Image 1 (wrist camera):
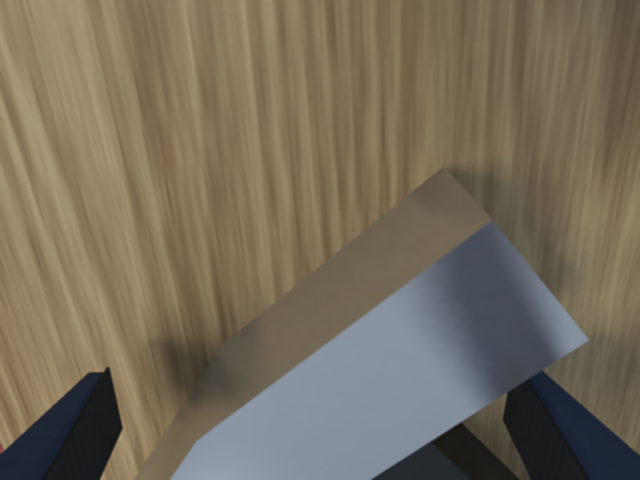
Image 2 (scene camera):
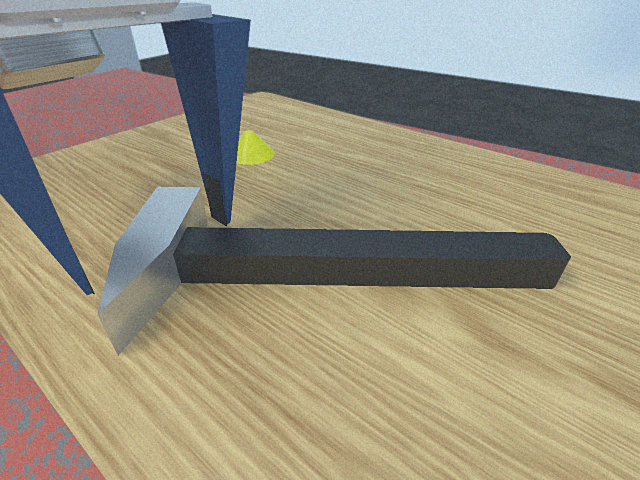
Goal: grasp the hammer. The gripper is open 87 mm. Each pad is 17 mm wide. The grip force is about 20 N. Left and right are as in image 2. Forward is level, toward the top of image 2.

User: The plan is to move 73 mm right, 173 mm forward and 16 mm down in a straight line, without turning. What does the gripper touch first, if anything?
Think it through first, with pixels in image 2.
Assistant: Path of the gripper's tip: [160, 250] to [294, 158]
Height above the table: 15 mm to -2 mm
After 18 mm, a finger hits the hammer at [112, 254].
Answer: The hammer
